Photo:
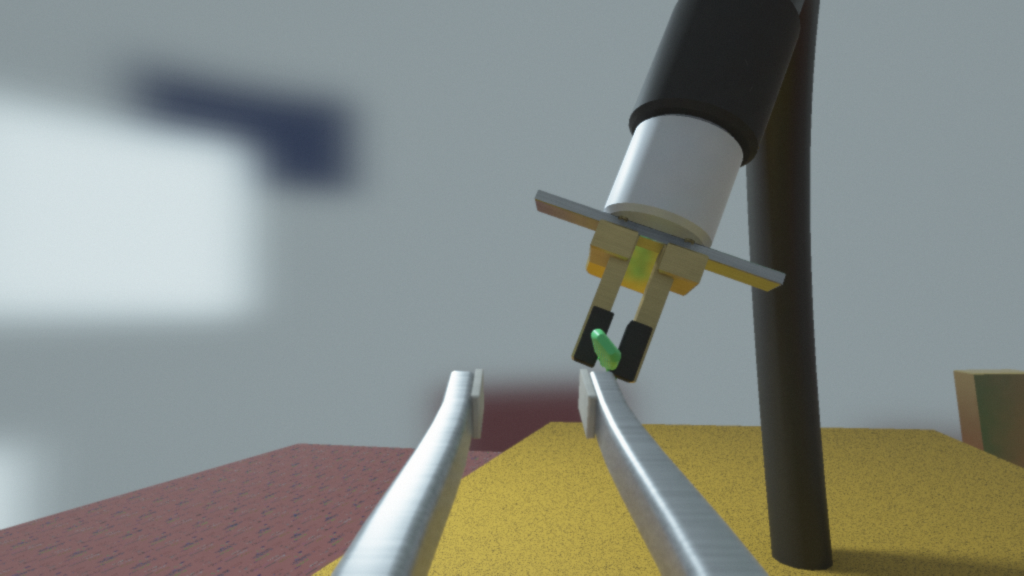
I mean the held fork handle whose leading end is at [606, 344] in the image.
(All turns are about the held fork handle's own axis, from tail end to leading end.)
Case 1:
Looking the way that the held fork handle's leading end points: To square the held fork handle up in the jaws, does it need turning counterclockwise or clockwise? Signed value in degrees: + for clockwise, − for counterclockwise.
30
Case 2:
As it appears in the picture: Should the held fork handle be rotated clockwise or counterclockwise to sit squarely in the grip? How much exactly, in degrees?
30° counterclockwise
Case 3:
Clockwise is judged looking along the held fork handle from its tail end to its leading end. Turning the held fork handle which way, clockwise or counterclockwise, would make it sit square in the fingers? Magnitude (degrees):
30° clockwise
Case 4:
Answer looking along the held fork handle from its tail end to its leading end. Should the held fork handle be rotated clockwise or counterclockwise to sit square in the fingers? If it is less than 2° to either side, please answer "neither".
clockwise
